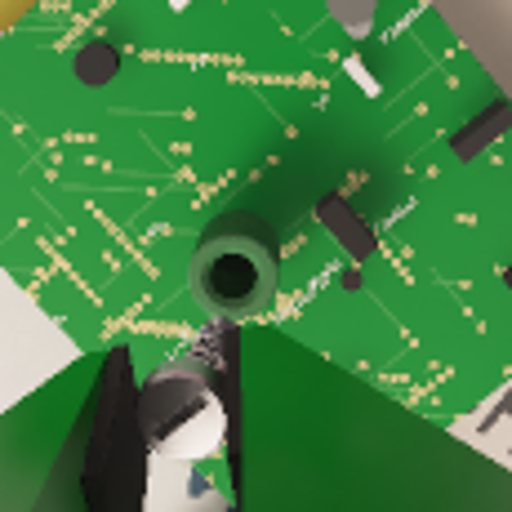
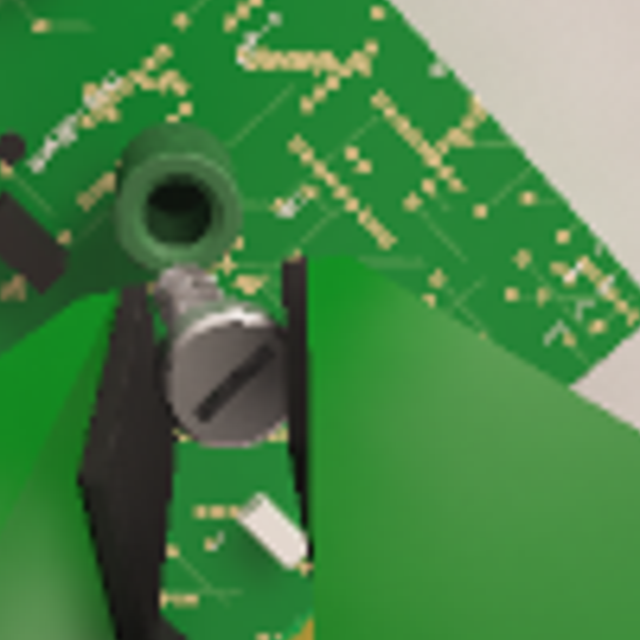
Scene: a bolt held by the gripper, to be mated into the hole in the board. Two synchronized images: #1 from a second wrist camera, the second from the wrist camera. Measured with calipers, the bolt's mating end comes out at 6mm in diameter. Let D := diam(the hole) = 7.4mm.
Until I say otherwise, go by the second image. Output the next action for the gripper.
Swing the bolt's back end 7° left, pivoting on its leading end. Then guide it straight in.
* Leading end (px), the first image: (221, 336)
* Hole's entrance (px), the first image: (232, 278)
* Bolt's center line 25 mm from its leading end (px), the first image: (182, 413)
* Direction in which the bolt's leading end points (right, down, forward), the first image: [0.13, -0.41, 0.90]
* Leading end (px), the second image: (184, 294)
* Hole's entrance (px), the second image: (178, 217)
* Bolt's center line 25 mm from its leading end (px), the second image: (230, 378)
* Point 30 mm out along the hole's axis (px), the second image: (185, 302)
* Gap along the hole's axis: 28 mm
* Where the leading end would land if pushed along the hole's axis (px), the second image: (177, 217)
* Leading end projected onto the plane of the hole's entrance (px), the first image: (233, 278)
